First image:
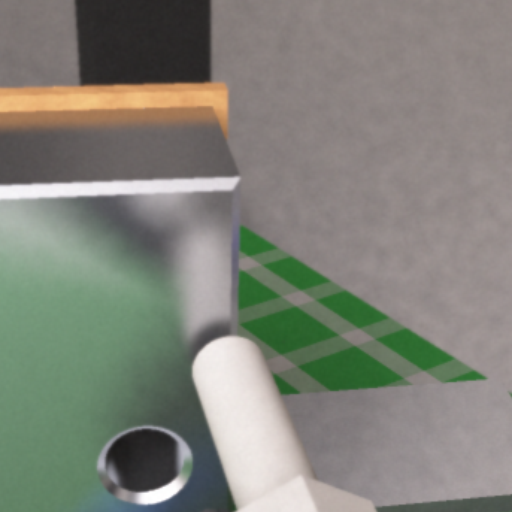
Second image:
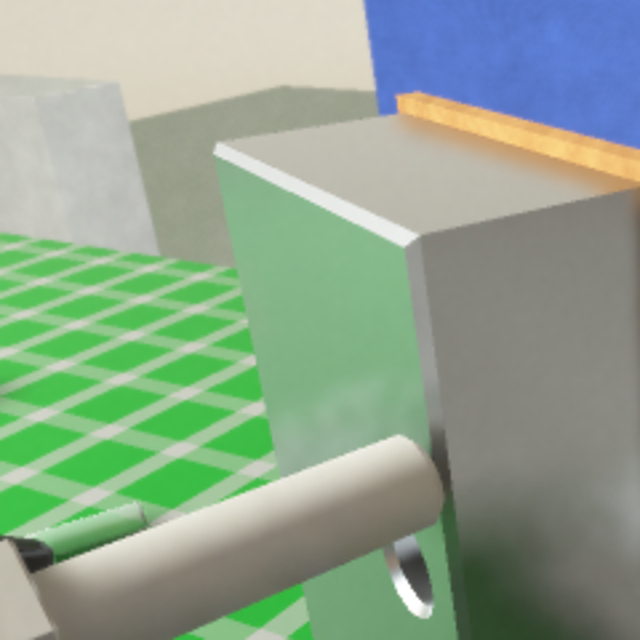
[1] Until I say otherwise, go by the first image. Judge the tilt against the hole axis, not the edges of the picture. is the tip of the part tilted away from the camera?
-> no
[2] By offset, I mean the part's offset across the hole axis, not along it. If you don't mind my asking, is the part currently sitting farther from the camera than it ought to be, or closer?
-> closer
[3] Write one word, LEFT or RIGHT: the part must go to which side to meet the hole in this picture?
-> LEFT
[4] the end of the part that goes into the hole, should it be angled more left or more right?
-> right
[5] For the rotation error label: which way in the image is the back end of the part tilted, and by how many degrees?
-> Right, 3°
